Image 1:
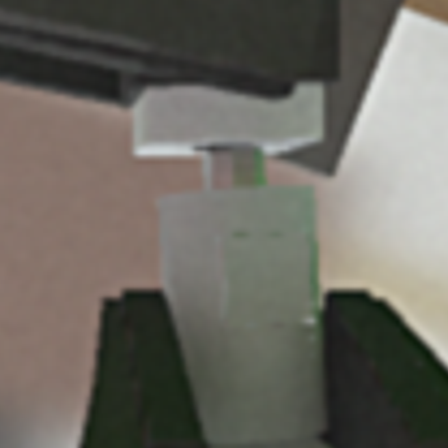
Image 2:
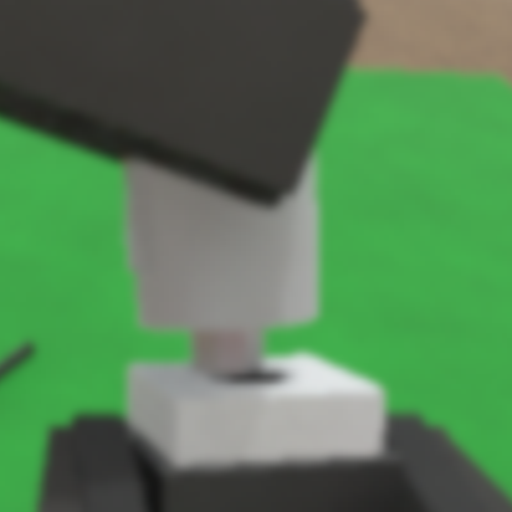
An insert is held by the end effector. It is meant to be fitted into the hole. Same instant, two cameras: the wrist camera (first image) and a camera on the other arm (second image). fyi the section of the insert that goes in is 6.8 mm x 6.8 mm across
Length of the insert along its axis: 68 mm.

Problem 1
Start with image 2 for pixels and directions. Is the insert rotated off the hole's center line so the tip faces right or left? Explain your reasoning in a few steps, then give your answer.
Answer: Tip at [227, 370]
10 mm back along its center line: [224, 268]
If it were straight, that would be at [229, 268]
The difference has a component of 4.8 px left
At about 10.44 px/mm, that's 4.8 / 10.44 = 0.5 mm
Its back end leans asin(0.5 / 10) = 3° that way, so its tip points right
=> Right

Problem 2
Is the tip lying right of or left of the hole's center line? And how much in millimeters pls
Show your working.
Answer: Tip at [227, 370], hole at [248, 376]
Gap along the axis ≈ 0.5 mm
Pushed straight in, it lands at [226, 375]
Its miss has a component of 21.6 px left
Scale that way ≈ 10.26 px/mm
Offset = 21.6 / 10.26 = 2.1 mm
=> Left, 2.1 mm
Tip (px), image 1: [233, 150]
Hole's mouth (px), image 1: [221, 147]
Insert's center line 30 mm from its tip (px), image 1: [246, 398]
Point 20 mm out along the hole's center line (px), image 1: [223, 311]
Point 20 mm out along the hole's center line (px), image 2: [254, 167]
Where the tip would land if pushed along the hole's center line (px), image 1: [233, 145]

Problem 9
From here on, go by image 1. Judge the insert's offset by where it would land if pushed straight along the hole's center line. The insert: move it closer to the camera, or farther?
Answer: Farther
